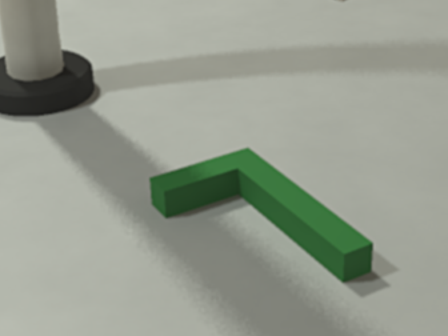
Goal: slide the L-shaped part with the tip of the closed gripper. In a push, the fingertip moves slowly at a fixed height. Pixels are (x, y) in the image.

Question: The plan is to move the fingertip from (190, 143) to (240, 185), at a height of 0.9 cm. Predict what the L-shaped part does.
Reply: It slides along with almost no turn.
